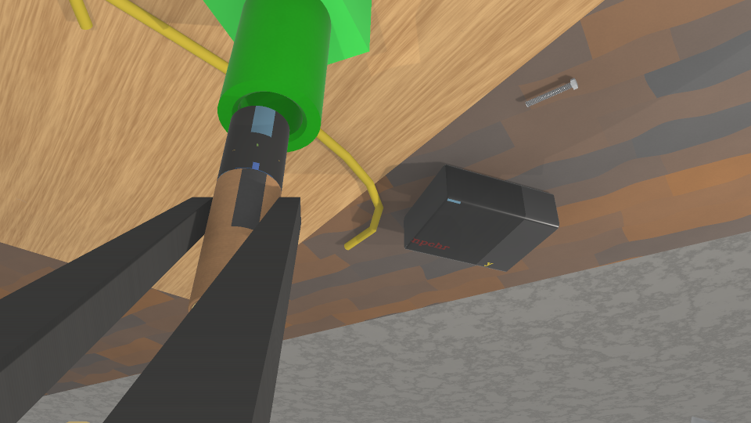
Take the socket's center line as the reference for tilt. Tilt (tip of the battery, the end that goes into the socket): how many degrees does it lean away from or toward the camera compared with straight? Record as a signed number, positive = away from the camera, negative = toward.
3°
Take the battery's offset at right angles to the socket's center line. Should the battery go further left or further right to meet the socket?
right
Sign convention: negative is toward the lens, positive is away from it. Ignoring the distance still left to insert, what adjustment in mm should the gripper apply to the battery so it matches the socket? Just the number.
-1
